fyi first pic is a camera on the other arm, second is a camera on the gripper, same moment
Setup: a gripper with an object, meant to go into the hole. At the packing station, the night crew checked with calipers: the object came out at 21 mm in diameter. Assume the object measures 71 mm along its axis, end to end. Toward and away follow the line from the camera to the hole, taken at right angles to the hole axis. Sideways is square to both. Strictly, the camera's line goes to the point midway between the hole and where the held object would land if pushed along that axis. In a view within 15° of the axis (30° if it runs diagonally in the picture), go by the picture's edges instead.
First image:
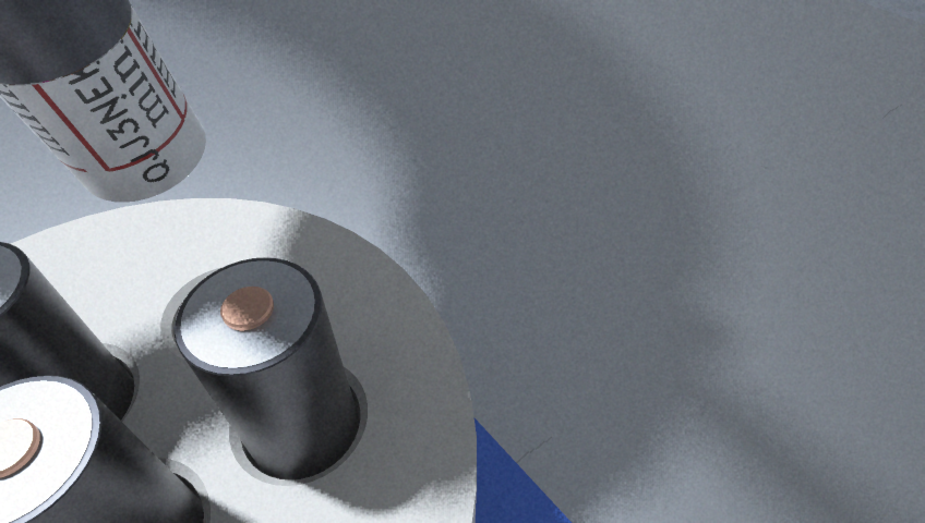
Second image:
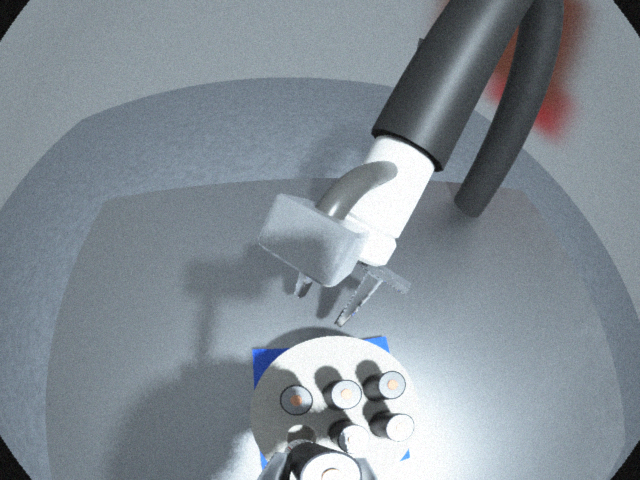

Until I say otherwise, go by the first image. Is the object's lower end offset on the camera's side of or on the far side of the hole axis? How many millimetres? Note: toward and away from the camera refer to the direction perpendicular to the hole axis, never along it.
4 mm to the far side
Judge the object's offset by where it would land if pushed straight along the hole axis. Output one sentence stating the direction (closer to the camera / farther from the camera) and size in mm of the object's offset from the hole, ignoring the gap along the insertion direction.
The object is 4 mm farther from the camera.
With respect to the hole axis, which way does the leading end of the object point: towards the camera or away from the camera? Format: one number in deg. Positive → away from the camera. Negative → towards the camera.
6
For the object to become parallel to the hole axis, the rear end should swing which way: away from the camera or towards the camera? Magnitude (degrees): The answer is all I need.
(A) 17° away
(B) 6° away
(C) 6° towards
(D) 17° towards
B
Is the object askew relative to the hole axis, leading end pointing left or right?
right
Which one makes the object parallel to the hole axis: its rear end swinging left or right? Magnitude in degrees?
7° right
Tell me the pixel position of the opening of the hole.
(223, 311)
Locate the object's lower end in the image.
(144, 154)
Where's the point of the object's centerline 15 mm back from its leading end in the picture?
(93, 85)
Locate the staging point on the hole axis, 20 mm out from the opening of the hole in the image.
(190, 250)
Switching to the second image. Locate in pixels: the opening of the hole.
(301, 438)
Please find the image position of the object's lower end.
(301, 454)
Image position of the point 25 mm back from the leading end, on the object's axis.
(308, 460)
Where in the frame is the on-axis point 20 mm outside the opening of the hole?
(301, 442)
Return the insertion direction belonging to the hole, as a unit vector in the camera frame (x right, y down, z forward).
[-0.09, 0.63, 0.77]
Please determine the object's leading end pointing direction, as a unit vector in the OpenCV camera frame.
[-0.21, 0.70, 0.68]
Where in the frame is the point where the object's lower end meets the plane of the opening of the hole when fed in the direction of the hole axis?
(300, 443)
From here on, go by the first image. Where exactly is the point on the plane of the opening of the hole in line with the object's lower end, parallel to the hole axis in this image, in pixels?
(219, 297)
